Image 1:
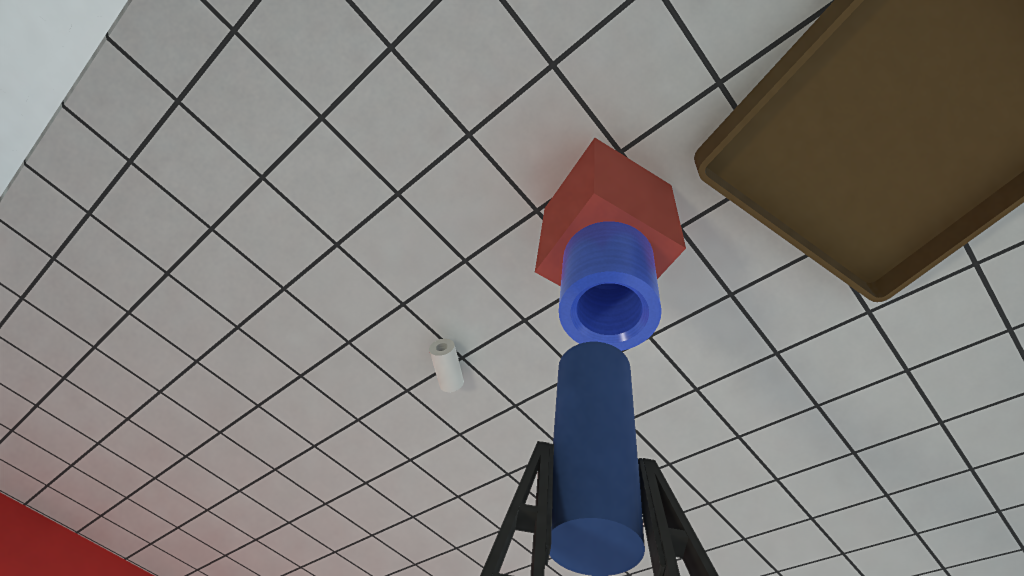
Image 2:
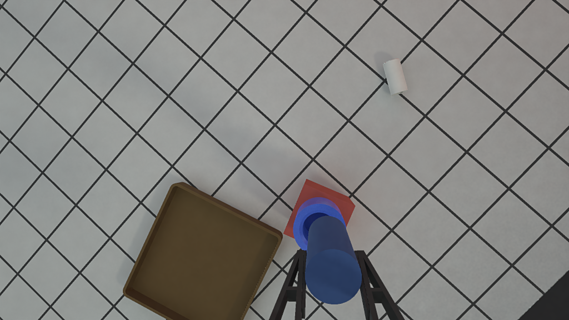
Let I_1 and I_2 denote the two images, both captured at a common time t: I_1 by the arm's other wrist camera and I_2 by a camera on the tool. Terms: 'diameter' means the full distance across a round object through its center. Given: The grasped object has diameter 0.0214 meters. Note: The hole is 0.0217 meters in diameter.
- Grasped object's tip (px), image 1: (594, 369)
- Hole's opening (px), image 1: (609, 313)
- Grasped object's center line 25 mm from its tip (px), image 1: (594, 432)
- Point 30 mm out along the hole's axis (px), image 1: (611, 377)
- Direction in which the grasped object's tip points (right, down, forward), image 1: [0.11, -0.55, 0.82]
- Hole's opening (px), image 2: (319, 230)
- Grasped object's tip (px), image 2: (327, 234)
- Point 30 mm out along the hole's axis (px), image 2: (320, 242)
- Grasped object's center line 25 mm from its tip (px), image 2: (329, 249)
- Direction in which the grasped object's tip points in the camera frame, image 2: [0.10, -0.05, 0.99]
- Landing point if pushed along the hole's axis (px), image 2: (326, 225)
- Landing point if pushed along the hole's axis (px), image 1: (594, 318)

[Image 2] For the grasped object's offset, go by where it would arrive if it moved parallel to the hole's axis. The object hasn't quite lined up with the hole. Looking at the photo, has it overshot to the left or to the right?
It has overshot to the right.

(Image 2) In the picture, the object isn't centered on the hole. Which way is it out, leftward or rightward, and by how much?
Rightward, 4 mm

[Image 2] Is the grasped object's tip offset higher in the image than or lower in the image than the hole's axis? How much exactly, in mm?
3 mm higher

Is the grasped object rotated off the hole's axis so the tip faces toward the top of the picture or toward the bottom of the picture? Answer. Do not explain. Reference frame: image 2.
Up

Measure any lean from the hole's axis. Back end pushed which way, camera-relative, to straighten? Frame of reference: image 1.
Away from the camera.

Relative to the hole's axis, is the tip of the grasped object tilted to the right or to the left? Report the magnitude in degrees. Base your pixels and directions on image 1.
0°
